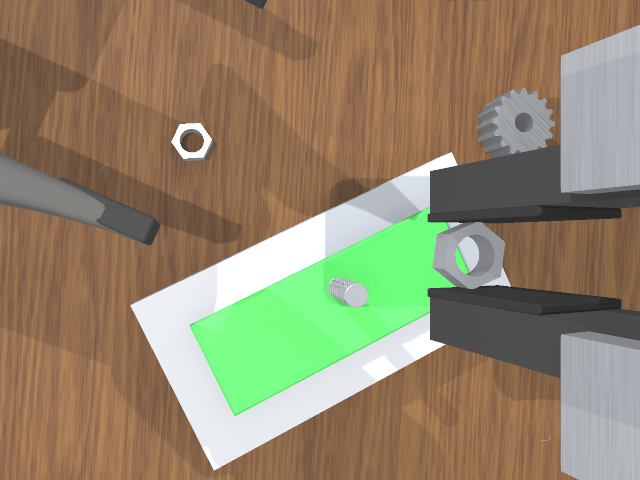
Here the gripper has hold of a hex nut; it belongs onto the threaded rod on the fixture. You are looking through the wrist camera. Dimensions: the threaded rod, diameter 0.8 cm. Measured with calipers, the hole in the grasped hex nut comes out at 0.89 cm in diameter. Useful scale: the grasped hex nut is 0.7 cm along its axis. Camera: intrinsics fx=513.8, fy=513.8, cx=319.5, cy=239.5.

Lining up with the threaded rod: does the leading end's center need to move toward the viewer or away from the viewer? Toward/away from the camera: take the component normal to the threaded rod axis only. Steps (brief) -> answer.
Leading end at [460, 254], threaded rod at [356, 295]
Gap along the axis ≈ 51.0 mm
Pushed straight on, it lands at [390, 250]
Its miss has a component of 22.6 px away from the viewer
Scale that way ≈ 3.02 px/mm
Offset = 22.6 / 3.02 = 7.5 mm
So: Toward

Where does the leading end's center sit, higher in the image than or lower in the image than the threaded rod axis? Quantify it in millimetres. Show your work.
Leading end at [460, 254], threaded rod at [356, 295]
Gap along the axis ≈ 51.0 mm
Pushed straight on, it lands at [390, 250]
Its miss has a component of 51.6 px toward the top of the picture
Scale that way ≈ 3.14 px/mm
Offset = 51.6 / 3.14 = 16.4 mm
So: Higher, 16.4 mm

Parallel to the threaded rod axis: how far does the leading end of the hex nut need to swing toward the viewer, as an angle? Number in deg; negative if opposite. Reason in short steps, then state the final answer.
If it were straight, the hex nut would be seen about 25° from end-on
It's seen about 25° from end-on
Its rear end leans 25 - 25 = 0°
So: 0
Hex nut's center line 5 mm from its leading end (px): [471, 255]
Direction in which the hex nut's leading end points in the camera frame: [-0.18, 0.00, 0.98]
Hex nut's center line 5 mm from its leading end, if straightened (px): [471, 255]
